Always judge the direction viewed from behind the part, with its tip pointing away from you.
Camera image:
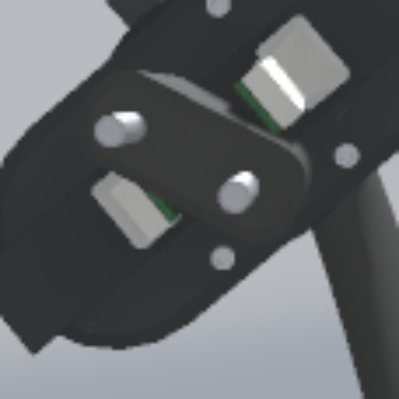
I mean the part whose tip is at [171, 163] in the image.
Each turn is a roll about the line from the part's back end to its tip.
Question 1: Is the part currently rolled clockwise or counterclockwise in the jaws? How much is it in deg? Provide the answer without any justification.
Clockwise, 23°
